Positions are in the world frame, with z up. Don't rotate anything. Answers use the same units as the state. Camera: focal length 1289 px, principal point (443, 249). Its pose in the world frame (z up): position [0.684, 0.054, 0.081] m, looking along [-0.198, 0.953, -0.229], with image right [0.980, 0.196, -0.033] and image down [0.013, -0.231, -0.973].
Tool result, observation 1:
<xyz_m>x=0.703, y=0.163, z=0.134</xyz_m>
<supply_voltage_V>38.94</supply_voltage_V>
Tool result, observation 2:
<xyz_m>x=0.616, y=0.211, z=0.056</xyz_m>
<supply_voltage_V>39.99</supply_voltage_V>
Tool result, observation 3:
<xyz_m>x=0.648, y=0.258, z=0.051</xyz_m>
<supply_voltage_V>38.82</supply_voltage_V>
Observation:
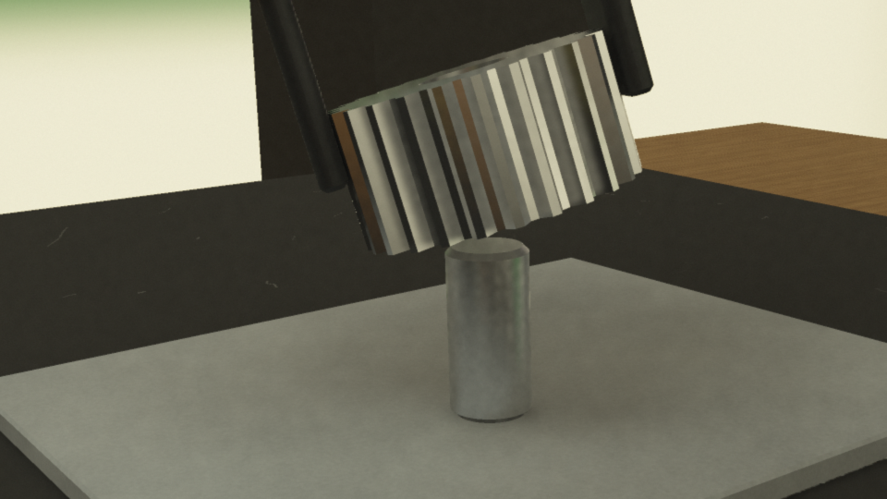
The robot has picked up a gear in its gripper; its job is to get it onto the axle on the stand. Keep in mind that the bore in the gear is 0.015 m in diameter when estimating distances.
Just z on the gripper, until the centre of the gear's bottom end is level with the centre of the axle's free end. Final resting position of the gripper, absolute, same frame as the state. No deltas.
x=0.648, y=0.258, z=0.045

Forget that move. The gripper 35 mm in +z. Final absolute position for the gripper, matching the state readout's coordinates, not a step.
x=0.648, y=0.258, z=0.086

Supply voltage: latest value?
38.82 V

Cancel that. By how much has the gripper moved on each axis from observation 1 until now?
x=-0.055, y=0.095, z=-0.083
